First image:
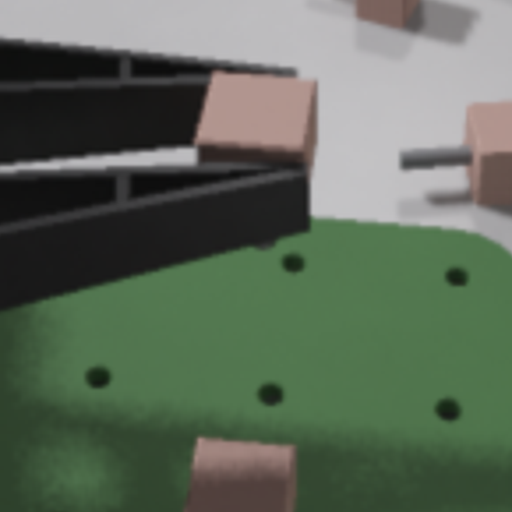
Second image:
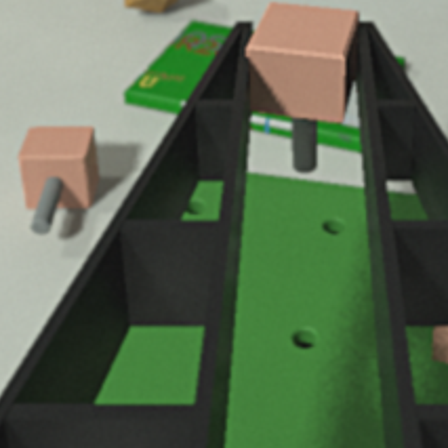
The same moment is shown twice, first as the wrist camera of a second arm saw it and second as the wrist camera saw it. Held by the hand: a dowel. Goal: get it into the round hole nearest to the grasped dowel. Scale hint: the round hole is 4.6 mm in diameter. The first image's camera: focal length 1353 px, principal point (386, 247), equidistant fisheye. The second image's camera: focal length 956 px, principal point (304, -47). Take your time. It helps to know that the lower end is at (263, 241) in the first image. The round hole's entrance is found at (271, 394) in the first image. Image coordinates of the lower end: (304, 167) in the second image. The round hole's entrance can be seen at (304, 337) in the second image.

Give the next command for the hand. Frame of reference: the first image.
It's lined up and straight, so slide it straight in.
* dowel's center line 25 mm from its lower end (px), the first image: (258, 121)
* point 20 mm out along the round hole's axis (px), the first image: (267, 322)
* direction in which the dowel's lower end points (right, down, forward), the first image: [-0.03, 0.68, 0.74]
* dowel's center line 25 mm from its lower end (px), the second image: (305, 40)
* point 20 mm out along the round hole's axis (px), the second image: (304, 255)
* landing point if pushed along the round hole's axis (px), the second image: (304, 337)
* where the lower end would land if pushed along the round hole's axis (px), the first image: (271, 393)
